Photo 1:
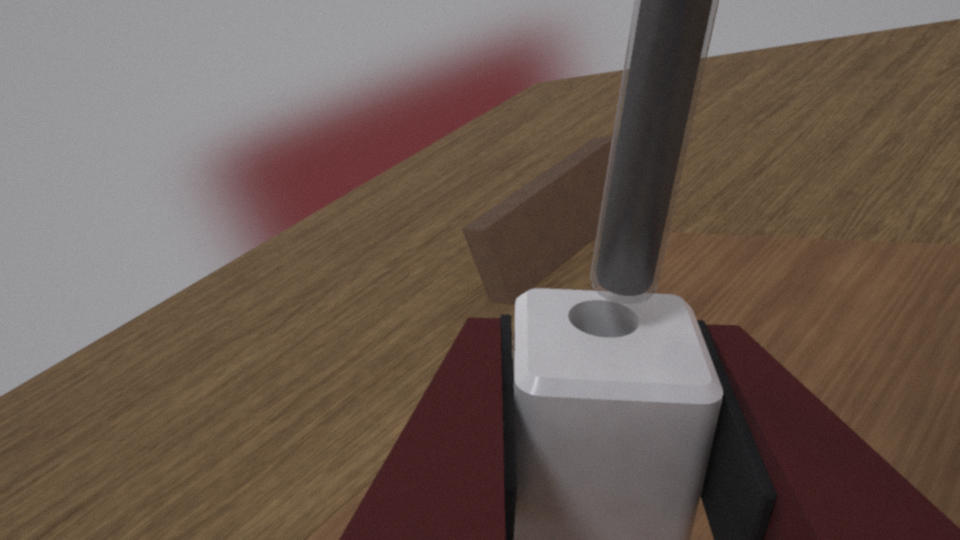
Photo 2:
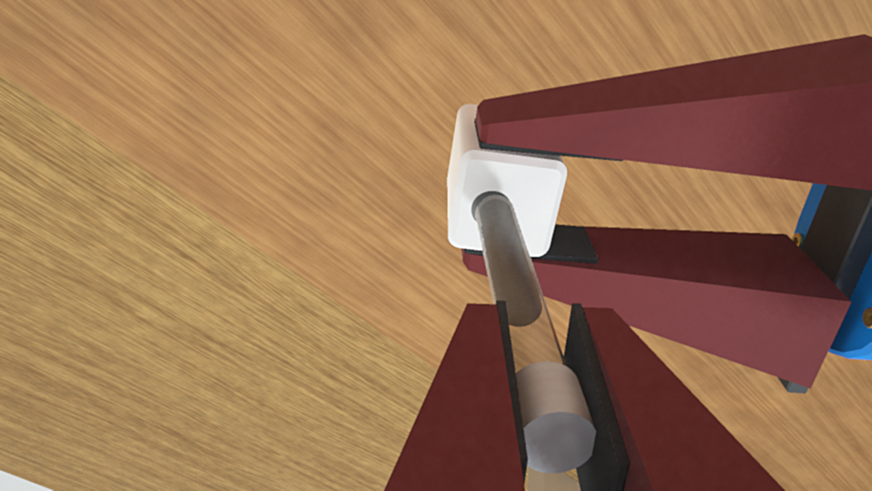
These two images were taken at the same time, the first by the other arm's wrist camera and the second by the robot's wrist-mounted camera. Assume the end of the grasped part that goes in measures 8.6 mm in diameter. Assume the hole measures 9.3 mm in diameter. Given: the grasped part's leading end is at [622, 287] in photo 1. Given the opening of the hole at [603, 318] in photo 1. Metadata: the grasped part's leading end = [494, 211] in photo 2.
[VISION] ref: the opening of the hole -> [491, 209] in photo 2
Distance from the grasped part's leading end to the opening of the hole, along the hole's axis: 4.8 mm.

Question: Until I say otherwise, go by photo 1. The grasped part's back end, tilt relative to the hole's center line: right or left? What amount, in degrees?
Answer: 3° right

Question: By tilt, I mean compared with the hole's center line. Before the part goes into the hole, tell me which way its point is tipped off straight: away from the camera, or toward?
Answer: Away

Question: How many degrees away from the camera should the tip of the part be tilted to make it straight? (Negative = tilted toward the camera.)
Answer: -2°

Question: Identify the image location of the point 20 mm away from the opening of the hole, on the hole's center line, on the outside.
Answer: [620, 175]

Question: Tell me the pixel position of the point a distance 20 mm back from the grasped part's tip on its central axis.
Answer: [649, 140]

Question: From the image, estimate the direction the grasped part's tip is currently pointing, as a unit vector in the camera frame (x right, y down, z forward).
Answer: [-0.06, 0.86, 0.51]

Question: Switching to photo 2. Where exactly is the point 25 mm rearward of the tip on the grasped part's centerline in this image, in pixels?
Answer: [509, 266]

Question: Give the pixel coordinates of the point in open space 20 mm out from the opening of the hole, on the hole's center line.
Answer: [497, 253]

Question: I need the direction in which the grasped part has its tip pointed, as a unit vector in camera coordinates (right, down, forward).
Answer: [-0.04, -0.46, 0.89]

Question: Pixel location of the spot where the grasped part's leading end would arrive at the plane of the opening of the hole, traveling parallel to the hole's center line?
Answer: [493, 201]

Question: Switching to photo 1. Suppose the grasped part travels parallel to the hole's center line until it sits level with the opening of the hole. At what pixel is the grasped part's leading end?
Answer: [618, 318]
